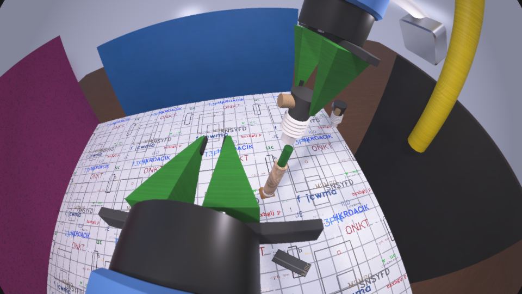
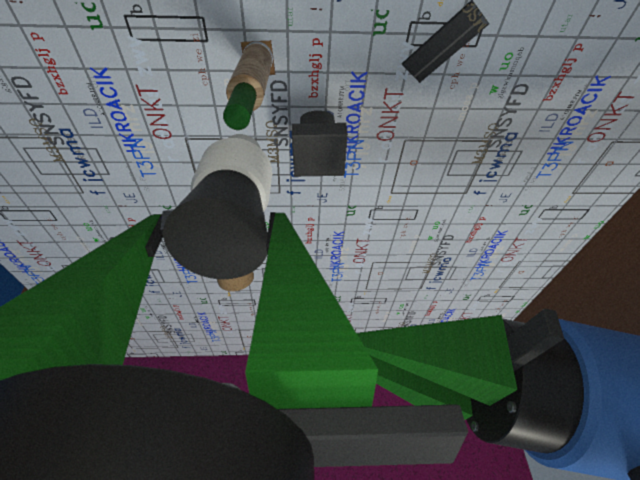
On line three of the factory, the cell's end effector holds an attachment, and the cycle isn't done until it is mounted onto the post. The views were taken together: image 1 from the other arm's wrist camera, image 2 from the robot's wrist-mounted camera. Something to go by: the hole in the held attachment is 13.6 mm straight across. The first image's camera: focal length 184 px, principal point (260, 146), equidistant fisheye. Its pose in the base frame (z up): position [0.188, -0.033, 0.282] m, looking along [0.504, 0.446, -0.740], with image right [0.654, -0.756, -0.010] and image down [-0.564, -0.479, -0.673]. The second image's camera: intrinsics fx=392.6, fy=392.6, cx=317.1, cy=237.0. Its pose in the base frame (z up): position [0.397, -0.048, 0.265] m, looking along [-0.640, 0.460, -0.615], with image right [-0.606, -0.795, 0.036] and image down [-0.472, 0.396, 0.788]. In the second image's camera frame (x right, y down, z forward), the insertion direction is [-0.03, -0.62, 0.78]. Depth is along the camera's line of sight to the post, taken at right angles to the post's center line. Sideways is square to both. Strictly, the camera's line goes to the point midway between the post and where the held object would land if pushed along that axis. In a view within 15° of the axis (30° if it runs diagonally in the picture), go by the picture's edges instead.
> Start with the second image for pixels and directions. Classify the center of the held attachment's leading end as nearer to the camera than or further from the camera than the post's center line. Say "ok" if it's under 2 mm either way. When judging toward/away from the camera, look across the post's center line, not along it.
Further
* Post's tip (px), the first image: (288, 148)
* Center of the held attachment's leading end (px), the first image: (287, 139)
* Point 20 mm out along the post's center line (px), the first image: (294, 136)
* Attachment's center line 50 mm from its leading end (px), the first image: (302, 104)
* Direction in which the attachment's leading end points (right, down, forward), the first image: [-0.22, 0.70, 0.68]
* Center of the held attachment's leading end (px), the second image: (241, 152)
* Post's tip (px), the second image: (236, 117)
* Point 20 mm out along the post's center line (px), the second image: (230, 135)
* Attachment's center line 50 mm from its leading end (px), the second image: (223, 217)
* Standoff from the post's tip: 18 mm
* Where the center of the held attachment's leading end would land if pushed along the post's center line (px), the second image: (246, 136)
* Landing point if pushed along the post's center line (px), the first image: (283, 150)
